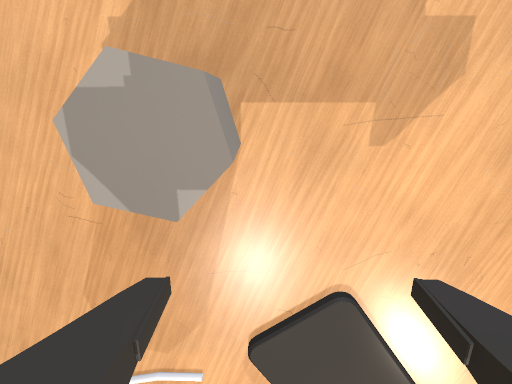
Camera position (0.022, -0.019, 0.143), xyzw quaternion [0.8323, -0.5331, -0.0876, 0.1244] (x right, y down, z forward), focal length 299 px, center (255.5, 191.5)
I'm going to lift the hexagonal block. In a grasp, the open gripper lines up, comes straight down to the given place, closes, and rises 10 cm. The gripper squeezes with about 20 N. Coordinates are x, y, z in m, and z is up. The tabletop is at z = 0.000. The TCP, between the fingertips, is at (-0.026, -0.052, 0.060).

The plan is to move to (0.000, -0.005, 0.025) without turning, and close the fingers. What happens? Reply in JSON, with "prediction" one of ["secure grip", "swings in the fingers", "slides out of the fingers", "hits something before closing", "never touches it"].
{"prediction": "hits something before closing"}
